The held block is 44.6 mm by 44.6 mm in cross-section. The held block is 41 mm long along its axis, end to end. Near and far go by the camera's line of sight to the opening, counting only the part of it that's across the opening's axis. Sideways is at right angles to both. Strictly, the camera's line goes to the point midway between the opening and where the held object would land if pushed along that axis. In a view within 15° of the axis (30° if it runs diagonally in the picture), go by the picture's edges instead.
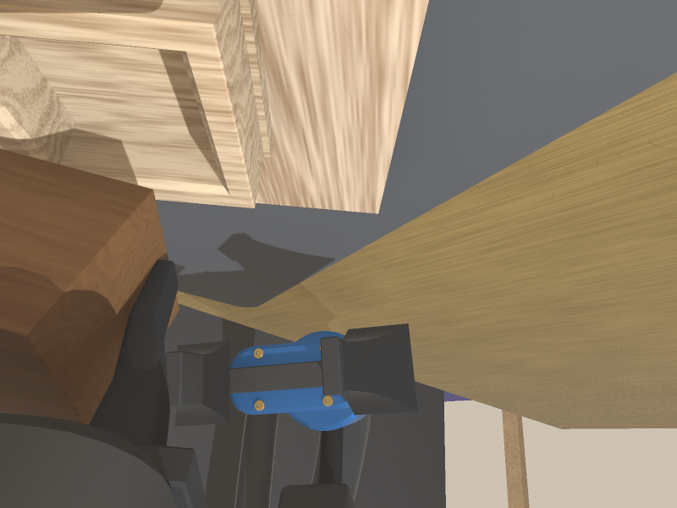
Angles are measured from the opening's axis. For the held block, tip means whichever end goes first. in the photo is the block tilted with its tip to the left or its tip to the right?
right
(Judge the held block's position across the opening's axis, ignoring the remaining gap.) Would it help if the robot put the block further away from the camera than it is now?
No
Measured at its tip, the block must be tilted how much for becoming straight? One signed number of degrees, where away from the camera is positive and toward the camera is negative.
-10.6°
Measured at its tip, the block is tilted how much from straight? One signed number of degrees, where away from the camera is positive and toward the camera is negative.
+10.6°
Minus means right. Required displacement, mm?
4.0 mm
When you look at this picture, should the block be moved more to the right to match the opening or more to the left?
left
